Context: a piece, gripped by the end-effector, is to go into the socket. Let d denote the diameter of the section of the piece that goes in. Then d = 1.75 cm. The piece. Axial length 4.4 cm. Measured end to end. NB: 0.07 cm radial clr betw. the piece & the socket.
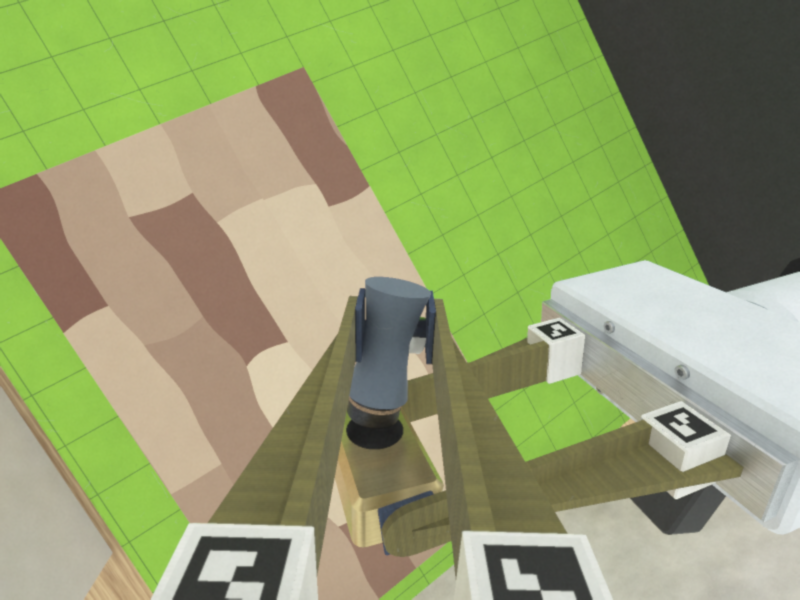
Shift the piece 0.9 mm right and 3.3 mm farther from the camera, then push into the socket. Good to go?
No. That move goes the wrong way. Tilt the piece's back end 9° left and 7° closer to the camera, pivoting on its tip. Shift the piece 0.9 mm right and 3.3 mm closer to the camera. Then guide it straight in.
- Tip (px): (372, 414)
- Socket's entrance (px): (374, 429)
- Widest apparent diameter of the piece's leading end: 50 px
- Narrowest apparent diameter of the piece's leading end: 27 px
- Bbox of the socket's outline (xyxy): [346, 411, 403, 449]
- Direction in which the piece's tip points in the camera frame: [-0.19, 0.94, 0.28]
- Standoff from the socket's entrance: 3.4 mm
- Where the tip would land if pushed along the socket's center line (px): (372, 422)
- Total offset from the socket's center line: 3.4 mm
